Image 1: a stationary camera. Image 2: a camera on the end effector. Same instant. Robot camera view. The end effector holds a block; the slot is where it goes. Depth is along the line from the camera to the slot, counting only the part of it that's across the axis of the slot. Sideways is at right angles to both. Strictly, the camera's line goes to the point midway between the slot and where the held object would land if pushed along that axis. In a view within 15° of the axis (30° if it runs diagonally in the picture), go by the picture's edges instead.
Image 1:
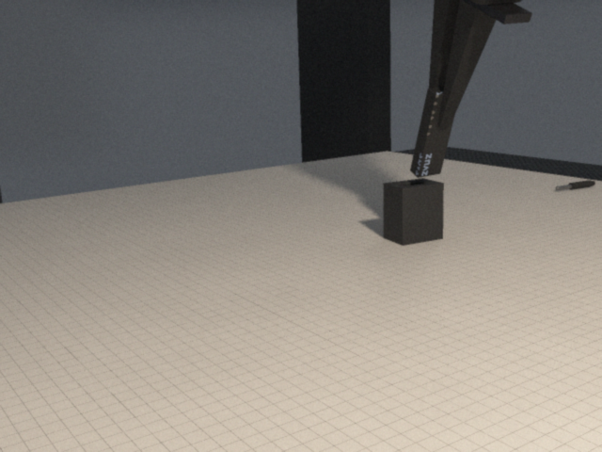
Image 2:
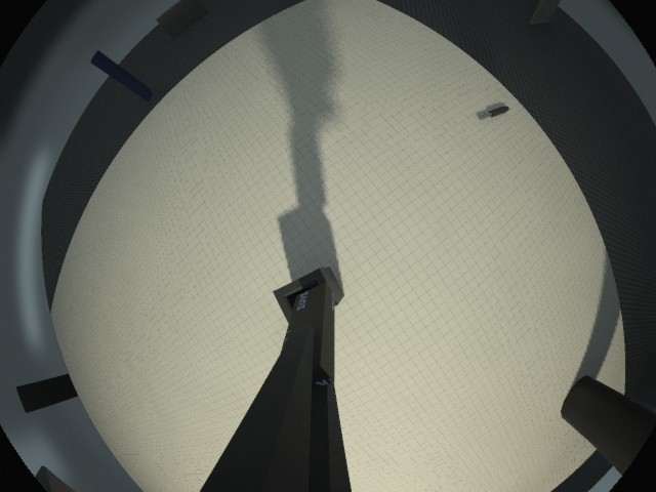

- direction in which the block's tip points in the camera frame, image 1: [-0.10, 0.81, 0.57]
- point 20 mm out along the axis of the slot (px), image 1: (413, 155)
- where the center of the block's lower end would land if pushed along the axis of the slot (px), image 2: (318, 293)
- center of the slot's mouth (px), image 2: (304, 298)
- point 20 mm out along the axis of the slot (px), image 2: (294, 303)
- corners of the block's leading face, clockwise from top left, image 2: (296, 295), (326, 281), (334, 295), (305, 308)
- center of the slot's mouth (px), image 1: (413, 183)

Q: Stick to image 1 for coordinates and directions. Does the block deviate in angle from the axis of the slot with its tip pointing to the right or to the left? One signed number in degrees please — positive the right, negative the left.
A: -11

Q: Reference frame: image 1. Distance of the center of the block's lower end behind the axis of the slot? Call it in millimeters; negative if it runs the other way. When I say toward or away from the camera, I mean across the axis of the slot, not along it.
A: 4
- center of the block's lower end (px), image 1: (425, 172)
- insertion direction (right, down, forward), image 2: [0.17, 0.07, 0.98]

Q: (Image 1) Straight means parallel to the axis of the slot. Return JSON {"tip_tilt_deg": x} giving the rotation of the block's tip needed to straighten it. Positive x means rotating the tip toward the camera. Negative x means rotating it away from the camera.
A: {"tip_tilt_deg": 21}

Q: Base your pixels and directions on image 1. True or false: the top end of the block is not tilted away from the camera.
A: True
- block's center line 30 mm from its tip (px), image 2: (311, 325)
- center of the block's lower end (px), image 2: (315, 295)
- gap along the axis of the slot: 7 mm
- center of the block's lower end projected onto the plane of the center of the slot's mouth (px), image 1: (425, 181)
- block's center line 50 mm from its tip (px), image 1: (439, 110)

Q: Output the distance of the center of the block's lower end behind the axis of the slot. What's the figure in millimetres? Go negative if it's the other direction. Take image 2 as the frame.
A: -9

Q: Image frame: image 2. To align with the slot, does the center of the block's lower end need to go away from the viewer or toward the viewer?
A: away
